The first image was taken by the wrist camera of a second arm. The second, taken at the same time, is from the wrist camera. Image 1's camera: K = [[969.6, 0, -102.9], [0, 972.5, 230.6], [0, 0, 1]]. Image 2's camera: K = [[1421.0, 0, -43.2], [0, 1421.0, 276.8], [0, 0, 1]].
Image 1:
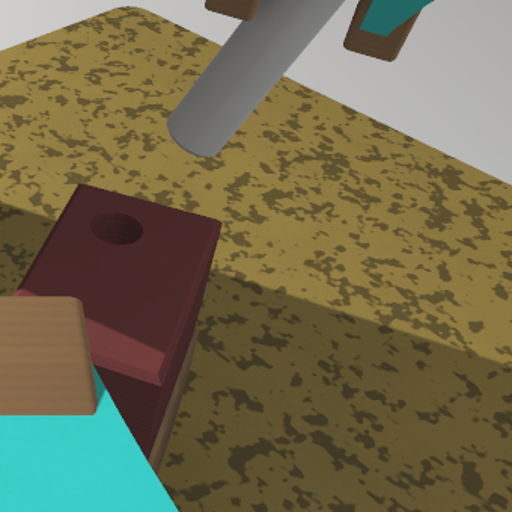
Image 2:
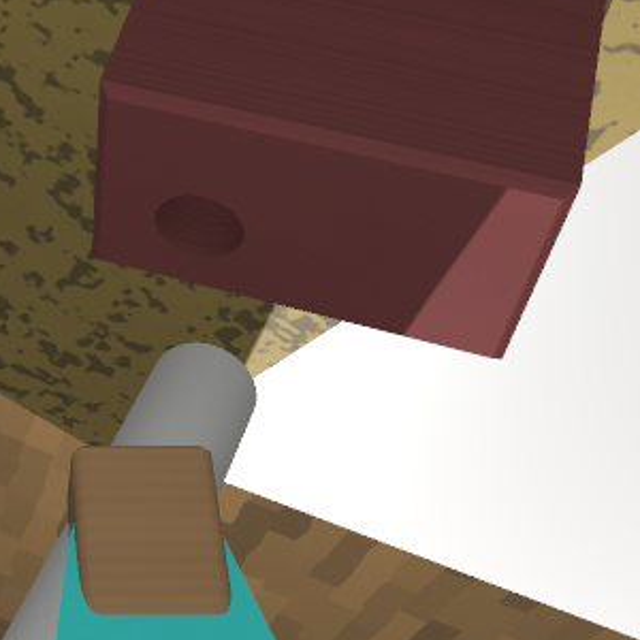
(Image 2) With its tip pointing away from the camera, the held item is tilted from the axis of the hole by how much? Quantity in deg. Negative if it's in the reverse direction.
+22
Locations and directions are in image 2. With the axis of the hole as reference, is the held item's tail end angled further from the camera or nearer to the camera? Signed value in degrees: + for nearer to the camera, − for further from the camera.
+22
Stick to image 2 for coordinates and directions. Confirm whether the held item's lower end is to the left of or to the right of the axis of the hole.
Right
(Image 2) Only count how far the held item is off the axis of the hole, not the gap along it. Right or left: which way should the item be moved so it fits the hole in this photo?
left
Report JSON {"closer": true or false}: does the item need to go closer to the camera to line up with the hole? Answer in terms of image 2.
{"closer": false}
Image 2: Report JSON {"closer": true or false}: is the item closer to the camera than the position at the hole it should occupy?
{"closer": true}
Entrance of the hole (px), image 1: [116, 228]
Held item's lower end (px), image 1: [189, 139]
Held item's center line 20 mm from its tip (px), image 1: [252, 60]
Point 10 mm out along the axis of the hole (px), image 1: [122, 192]
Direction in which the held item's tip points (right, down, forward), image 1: [-0.37, 0.65, 0.67]
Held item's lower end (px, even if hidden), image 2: [206, 384]
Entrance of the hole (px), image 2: [199, 226]
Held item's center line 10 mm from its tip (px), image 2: [182, 432]
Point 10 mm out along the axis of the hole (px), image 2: [179, 284]
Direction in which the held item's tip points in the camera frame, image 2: [0.39, -0.44, 0.81]
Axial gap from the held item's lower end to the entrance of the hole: 32 mm
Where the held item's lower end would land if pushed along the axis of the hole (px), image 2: [269, 177]
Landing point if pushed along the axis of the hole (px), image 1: [162, 263]
